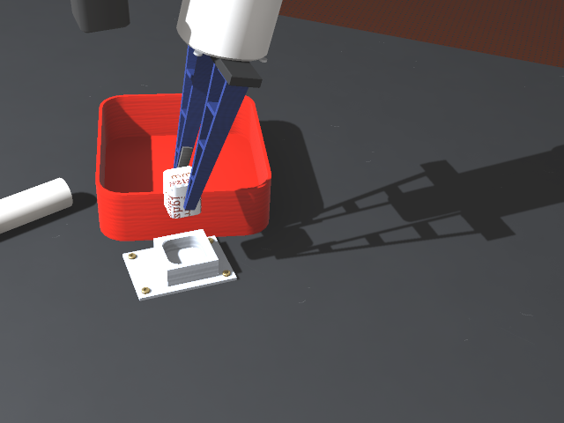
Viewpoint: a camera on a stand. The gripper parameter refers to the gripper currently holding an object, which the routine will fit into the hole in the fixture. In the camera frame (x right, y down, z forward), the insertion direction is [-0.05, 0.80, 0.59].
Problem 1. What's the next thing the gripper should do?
It's lined up and straight, so guide it straight in.
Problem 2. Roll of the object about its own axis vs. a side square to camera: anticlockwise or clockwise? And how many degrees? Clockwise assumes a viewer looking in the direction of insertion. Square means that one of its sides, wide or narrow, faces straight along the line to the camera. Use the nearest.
Anticlockwise, 15 deg
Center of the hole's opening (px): (185,248)
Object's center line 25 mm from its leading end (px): (181,176)
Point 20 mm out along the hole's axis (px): (185,225)
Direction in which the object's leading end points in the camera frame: [-0.05, 0.81, 0.59]
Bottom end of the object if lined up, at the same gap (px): (184,208)
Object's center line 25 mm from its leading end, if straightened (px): (182,176)
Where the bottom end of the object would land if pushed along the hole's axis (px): (183,249)
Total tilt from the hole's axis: 1 deg
